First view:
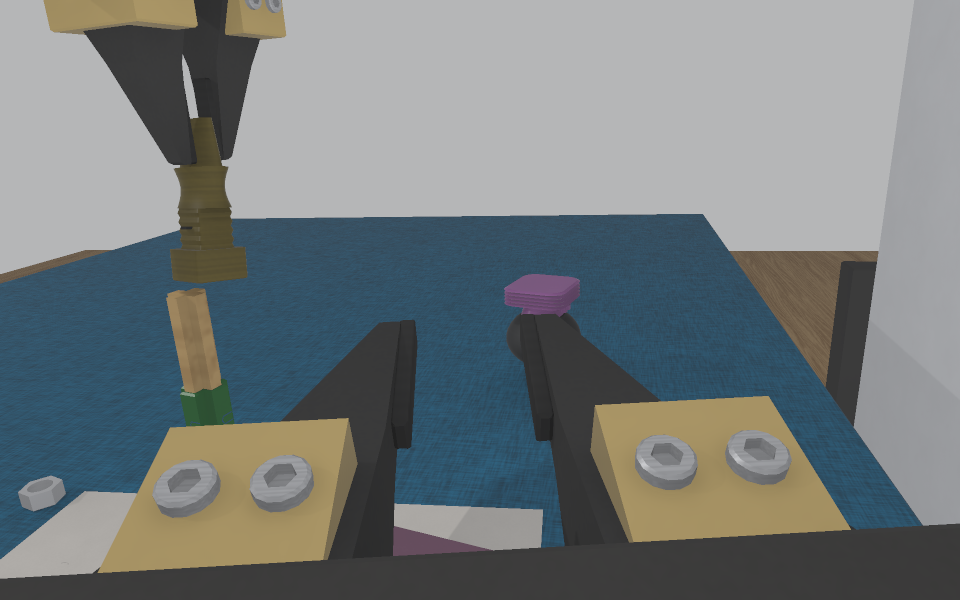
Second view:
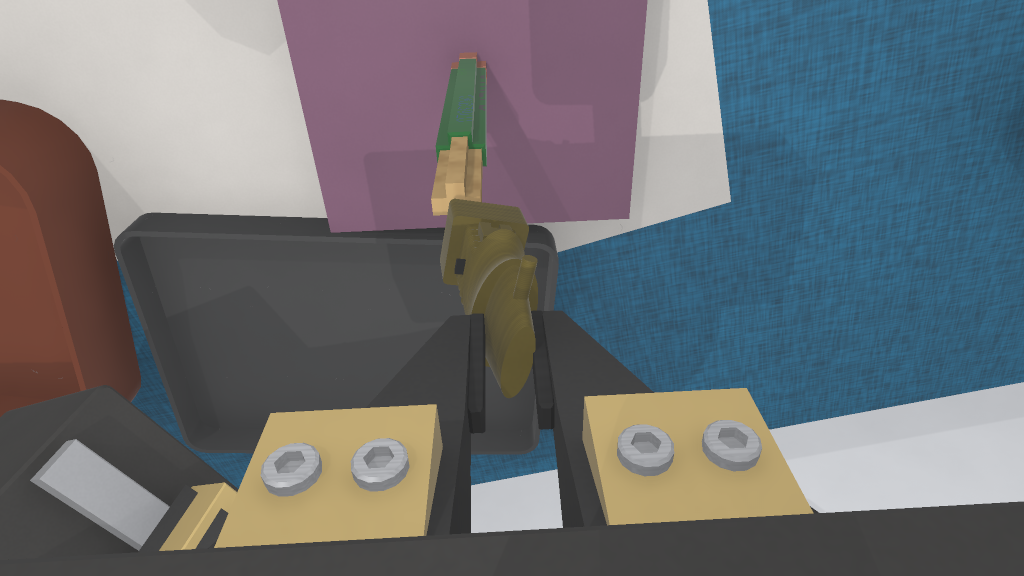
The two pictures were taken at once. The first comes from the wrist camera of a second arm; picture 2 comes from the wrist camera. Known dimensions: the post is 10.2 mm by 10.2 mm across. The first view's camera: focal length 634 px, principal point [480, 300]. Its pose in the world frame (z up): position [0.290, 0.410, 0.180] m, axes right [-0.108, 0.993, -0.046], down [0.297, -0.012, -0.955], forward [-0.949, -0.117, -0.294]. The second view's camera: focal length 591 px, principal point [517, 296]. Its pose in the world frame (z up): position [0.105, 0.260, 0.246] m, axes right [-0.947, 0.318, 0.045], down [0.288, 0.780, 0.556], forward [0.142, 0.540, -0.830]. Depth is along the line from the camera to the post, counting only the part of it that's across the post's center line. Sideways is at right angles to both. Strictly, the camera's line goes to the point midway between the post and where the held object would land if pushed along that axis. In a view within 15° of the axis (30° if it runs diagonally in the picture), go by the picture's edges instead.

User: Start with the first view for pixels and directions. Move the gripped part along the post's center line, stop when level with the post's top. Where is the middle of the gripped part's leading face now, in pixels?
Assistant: [212, 290]
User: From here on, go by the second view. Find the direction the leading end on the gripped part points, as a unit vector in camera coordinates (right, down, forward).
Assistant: [-0.18, -0.52, 0.84]
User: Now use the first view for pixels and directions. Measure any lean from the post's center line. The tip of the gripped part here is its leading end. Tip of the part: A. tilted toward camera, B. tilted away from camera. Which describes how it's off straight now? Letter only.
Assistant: A
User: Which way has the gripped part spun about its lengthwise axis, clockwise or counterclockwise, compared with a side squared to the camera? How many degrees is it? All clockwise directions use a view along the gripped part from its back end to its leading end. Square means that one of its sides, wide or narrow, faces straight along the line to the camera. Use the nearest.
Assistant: counterclockwise, 29.0 degrees
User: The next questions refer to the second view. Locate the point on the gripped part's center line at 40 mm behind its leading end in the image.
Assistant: [513, 348]
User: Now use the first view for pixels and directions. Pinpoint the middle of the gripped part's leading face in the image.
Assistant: [210, 279]
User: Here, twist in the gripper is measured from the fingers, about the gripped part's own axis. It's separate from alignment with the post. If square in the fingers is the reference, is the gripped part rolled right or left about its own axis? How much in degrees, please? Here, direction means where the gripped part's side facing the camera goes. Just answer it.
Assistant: left, 14.1 degrees
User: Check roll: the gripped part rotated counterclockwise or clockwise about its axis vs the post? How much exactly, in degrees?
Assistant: clockwise, 14.3 degrees
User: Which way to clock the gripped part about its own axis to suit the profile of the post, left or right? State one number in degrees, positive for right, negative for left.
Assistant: 14.3
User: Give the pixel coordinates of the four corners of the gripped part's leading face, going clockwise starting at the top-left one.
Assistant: [171, 280], [220, 274], [249, 277], [199, 283]
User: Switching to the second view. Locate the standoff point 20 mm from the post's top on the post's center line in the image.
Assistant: [452, 253]
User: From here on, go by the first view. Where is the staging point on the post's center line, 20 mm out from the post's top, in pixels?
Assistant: [172, 222]
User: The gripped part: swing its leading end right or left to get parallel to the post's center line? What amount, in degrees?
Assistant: right, 4.7 degrees
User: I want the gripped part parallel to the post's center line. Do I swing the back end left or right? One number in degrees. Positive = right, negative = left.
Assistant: -4.7
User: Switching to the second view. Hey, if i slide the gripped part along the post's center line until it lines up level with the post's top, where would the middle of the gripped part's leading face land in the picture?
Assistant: [480, 228]
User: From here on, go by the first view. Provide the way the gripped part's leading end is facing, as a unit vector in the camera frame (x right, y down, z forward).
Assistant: [0.02, 0.99, 0.16]
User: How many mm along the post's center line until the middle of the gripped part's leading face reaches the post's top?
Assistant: 3.3 mm
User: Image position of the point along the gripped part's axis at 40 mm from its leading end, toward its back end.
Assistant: [197, 133]
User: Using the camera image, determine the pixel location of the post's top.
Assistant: [186, 293]
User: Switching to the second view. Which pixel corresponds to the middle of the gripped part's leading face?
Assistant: [479, 235]
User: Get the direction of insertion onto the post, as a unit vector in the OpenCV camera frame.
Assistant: [-0.04, -0.56, 0.83]
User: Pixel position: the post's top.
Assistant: [456, 206]
